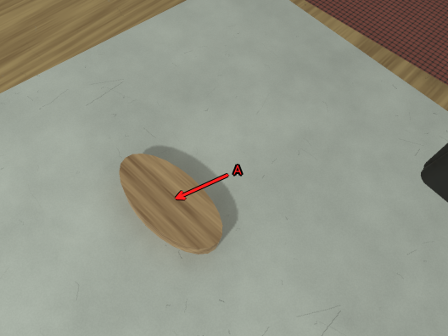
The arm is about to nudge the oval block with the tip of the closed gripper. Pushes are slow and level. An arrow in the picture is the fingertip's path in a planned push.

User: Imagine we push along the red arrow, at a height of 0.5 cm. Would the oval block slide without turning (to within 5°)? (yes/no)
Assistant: yes
